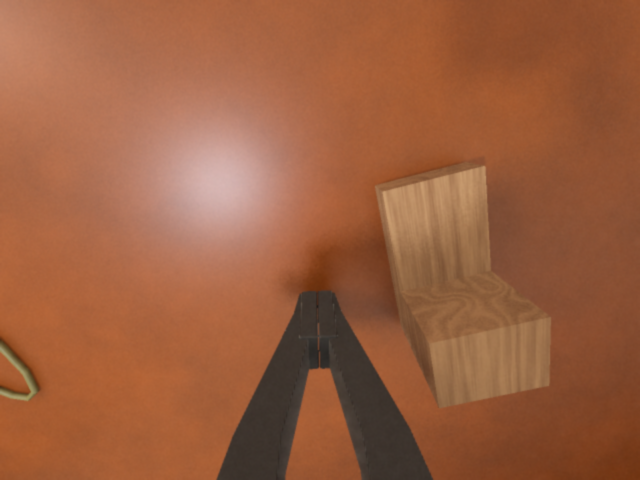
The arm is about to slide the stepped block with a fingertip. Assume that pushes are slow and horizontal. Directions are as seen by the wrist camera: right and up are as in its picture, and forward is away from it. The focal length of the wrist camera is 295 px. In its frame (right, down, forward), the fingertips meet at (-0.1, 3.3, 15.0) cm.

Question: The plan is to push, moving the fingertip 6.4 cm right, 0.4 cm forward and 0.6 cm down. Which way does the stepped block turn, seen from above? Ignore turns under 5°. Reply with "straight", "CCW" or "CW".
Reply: CCW
